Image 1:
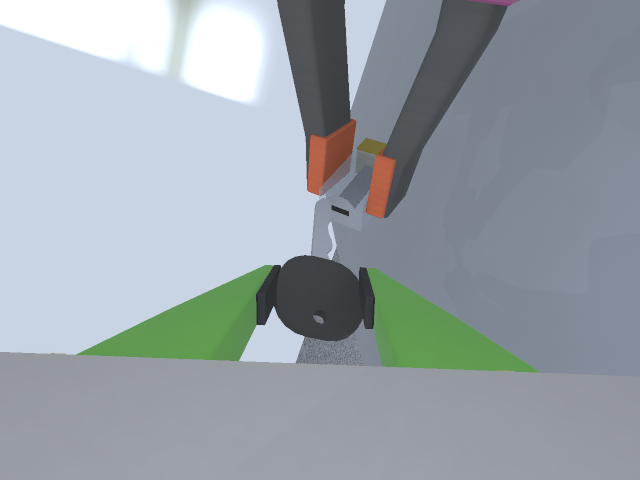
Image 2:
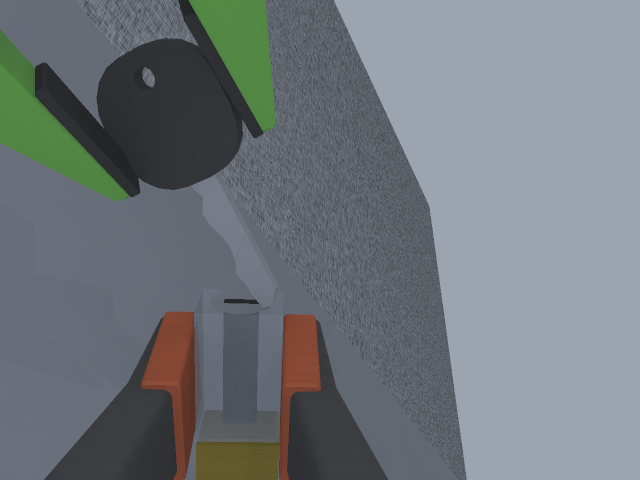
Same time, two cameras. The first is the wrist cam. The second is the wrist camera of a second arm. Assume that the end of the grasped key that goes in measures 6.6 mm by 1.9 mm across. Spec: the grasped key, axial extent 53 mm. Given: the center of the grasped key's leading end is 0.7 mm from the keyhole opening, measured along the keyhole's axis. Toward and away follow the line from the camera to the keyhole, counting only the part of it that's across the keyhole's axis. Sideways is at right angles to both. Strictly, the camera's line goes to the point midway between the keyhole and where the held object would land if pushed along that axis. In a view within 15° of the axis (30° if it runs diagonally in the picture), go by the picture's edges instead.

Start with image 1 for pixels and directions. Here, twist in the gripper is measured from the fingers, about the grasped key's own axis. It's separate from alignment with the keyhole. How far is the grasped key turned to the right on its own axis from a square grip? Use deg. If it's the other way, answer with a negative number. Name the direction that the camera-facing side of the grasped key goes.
18.5
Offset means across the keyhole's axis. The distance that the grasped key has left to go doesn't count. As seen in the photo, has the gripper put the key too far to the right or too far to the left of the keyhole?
It has put it too far to the left.
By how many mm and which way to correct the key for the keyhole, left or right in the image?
6.3 mm right
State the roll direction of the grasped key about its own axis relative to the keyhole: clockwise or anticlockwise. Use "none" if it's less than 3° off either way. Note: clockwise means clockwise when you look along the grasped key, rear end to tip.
clockwise
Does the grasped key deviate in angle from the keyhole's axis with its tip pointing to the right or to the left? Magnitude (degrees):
24.4° left
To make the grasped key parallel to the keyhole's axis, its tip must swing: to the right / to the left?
right
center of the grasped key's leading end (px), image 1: (325, 200)
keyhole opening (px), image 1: (340, 210)
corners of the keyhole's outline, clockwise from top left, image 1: (331, 204), (349, 211), (348, 216), (331, 209)
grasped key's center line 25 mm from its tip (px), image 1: (322, 253)
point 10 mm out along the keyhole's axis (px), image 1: (326, 227)
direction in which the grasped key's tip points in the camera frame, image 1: [0.05, -0.73, 0.68]
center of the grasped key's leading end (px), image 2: (269, 304)
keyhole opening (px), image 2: (241, 301)
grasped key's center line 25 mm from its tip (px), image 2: (210, 193)
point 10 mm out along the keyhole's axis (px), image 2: (242, 254)
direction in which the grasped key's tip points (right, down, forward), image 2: [0.42, 0.86, 0.28]
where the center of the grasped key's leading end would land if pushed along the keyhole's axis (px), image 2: (269, 307)
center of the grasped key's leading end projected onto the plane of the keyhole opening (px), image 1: (326, 199)
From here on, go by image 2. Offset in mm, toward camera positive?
3.0 mm
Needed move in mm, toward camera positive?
-3.0 mm
